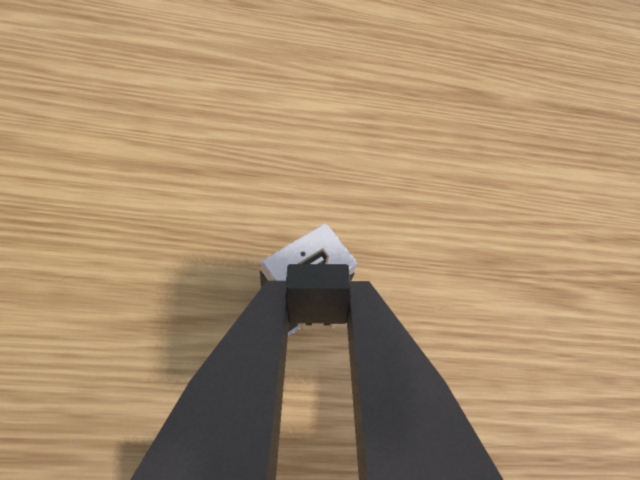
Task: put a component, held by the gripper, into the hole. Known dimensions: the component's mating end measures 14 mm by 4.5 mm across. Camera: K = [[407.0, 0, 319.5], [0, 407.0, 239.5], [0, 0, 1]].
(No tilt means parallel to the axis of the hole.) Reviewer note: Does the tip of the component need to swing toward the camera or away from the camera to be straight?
The tip needs to swing 7.7° away from the camera.
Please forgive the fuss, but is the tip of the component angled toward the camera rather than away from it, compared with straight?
Yes
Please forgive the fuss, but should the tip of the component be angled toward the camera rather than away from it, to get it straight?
No
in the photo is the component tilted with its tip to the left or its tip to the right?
right
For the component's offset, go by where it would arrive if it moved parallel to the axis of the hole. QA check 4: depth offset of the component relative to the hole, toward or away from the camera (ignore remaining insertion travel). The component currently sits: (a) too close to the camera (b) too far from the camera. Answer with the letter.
a
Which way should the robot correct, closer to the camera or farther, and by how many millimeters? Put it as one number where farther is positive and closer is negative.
+21 mm
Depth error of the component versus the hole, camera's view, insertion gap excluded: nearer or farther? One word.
nearer
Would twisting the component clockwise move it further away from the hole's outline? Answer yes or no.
Yes
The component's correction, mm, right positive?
-8 mm
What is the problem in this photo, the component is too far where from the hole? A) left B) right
B
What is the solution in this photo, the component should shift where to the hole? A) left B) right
A
